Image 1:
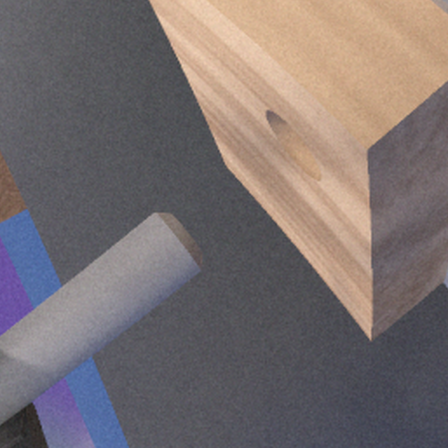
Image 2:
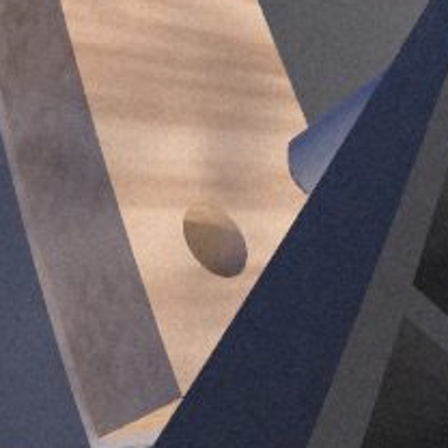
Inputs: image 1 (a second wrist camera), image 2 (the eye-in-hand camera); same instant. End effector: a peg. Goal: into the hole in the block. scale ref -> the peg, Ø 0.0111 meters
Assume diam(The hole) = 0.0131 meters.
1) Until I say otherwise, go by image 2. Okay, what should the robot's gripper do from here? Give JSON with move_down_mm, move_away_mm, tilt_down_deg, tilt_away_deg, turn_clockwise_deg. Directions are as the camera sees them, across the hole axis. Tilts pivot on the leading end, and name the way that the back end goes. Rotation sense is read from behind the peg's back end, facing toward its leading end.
{"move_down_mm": 0.4, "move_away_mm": 0.0, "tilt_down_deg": 1, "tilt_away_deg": 0, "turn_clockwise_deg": 0}

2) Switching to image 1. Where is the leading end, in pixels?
[187, 233]

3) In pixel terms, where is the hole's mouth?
[293, 145]

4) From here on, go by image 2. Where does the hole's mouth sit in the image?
[215, 239]

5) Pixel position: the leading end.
[307, 175]

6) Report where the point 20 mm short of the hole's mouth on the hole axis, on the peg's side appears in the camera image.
[302, 181]

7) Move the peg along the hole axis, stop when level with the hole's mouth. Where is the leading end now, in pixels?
[214, 237]

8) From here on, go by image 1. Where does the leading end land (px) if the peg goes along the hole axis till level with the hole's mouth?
[294, 147]
